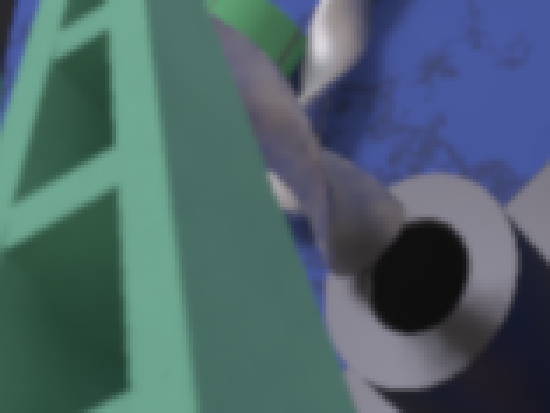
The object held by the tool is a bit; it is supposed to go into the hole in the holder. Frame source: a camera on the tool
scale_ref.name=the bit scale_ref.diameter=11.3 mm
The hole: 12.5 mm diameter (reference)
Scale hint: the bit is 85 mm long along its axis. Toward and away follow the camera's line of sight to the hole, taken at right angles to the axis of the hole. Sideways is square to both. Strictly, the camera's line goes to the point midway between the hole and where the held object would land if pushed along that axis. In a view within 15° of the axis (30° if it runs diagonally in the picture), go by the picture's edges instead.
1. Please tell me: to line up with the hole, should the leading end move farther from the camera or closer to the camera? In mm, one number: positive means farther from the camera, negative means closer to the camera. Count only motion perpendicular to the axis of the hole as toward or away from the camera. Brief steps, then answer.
Leading end at [369, 240], hole at [416, 274]
Gap along the axis ≈ 2.0 mm
Pushed straight in, it lands at [378, 249]
Its miss has a component of 45.6 px farther from the camera
Scale that way ≈ 7.3 px/mm
Offset = 45.6 / 7.3 = 6.2 mm
So: -6.2
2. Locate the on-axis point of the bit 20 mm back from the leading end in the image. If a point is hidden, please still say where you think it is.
[274, 141]
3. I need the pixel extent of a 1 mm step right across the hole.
9.2
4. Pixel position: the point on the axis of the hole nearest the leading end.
[407, 264]
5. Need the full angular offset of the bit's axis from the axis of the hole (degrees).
0°
